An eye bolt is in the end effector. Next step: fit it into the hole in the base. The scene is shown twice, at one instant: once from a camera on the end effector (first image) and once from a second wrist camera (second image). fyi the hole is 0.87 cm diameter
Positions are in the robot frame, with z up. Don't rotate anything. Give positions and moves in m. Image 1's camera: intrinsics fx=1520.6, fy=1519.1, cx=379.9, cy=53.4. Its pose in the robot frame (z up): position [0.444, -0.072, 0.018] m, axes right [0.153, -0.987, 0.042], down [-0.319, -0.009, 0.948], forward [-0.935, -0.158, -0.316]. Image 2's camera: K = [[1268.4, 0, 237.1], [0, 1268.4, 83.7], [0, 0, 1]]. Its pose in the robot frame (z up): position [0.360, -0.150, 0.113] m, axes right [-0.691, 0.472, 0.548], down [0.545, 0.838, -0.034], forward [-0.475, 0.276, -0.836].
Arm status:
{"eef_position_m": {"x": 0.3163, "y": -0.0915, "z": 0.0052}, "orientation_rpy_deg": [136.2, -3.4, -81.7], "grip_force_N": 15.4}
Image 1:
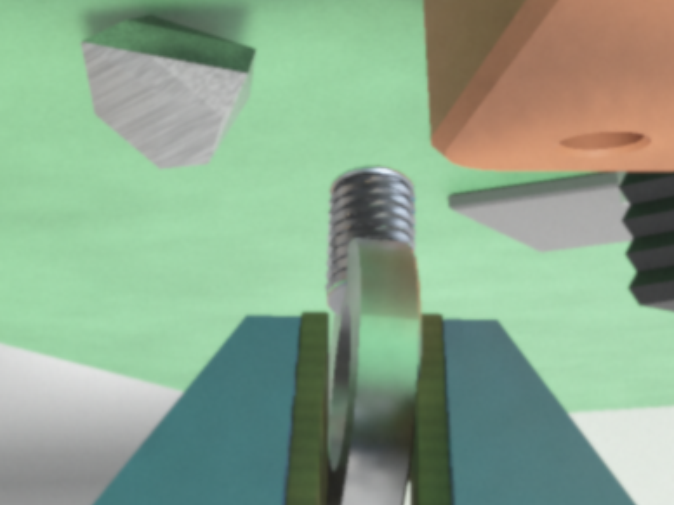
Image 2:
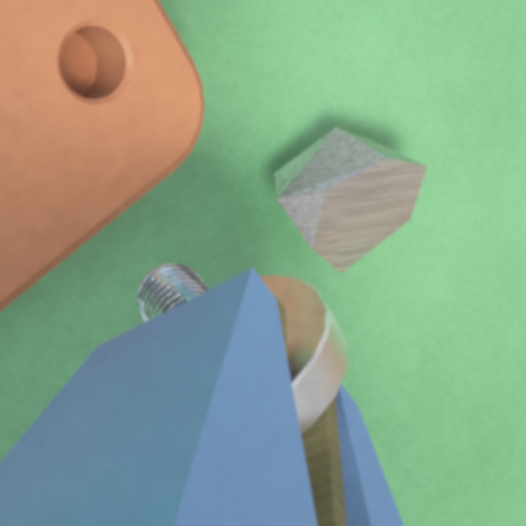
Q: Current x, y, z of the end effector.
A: {"x": 0.3163, "y": -0.0915, "z": 0.0052}
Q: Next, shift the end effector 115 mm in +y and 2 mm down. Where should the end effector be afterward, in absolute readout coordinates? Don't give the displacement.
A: {"x": 0.3163, "y": 0.0235, "z": 0.0032}
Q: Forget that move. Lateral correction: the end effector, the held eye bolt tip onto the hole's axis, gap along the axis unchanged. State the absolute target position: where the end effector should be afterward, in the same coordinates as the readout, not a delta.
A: {"x": 0.3062, "y": -0.1169, "z": 0.0052}
